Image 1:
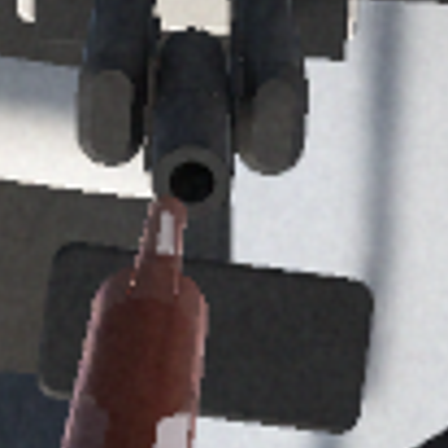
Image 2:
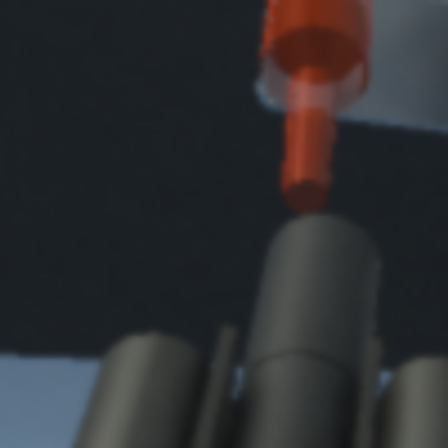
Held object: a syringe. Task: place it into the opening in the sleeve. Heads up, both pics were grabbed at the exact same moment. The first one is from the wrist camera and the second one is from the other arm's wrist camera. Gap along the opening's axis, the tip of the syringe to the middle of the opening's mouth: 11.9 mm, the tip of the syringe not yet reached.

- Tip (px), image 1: (167, 212)
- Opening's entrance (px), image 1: (191, 182)
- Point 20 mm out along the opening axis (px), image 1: (191, 251)
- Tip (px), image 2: (305, 196)
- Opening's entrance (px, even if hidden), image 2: (323, 260)
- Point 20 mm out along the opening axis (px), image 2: (342, 147)
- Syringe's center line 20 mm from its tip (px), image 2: (314, 82)
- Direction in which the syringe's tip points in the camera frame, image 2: [0.00, 0.48, -0.88]
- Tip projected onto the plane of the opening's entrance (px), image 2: (291, 267)
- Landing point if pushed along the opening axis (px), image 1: (168, 173)

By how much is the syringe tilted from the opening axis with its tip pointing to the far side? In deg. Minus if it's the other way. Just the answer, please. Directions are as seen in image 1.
-5

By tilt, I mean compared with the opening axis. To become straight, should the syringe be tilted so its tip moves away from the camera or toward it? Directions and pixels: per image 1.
It should be tilted so its tip moves away from the camera.

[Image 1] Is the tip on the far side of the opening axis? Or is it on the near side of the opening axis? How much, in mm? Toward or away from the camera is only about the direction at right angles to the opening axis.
1 mm to the near side

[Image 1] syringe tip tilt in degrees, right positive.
3

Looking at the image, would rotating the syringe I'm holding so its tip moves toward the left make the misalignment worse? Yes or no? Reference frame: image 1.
No

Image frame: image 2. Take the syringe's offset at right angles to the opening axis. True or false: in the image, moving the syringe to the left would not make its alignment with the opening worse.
False

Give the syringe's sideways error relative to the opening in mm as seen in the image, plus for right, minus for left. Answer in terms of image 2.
-3 mm

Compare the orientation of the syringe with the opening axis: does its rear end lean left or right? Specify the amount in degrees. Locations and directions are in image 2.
4 degrees left

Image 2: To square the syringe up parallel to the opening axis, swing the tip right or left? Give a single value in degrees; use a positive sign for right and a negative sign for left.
-4
